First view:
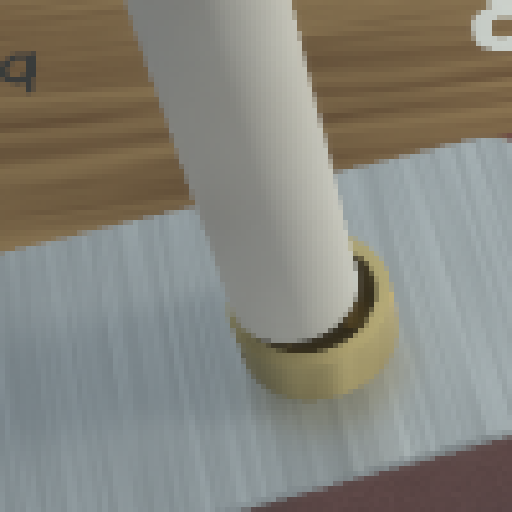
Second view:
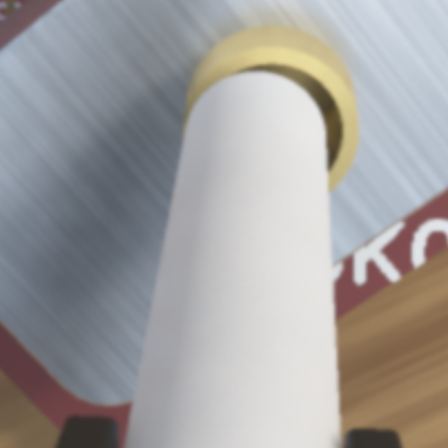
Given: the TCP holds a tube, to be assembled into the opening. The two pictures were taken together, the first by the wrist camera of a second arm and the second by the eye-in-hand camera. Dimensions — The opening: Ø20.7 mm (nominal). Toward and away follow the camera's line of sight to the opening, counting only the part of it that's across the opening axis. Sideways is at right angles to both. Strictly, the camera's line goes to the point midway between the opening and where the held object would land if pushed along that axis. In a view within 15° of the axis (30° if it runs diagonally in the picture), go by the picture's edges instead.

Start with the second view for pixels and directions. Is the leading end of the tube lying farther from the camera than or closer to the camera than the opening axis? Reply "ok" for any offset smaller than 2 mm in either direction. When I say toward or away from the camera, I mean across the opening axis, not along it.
ok
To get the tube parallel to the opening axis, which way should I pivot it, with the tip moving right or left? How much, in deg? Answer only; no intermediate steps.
0.8 deg left
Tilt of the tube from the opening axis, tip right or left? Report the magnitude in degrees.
0.8 deg right
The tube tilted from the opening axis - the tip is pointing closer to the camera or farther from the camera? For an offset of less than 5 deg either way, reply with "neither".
neither
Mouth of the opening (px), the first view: (309, 297)
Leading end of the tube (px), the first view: (294, 289)
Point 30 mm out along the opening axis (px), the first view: (276, 183)
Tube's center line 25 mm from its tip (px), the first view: (265, 191)
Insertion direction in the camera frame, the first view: [-0.03, 0.60, 0.80]
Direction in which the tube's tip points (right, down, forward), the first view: [-0.02, 0.62, 0.79]
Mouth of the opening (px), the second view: (270, 133)
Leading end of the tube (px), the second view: (255, 139)
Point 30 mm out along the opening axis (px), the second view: (270, 218)
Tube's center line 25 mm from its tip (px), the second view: (250, 206)
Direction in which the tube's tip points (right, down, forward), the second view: [0.05, -0.48, 0.88]
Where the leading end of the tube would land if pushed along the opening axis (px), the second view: (255, 135)
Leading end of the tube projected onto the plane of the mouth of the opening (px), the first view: (295, 294)
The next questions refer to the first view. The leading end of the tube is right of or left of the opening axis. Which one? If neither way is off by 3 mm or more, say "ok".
ok
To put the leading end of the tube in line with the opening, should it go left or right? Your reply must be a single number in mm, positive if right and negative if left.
+2
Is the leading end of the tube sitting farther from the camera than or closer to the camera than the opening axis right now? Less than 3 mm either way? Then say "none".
none
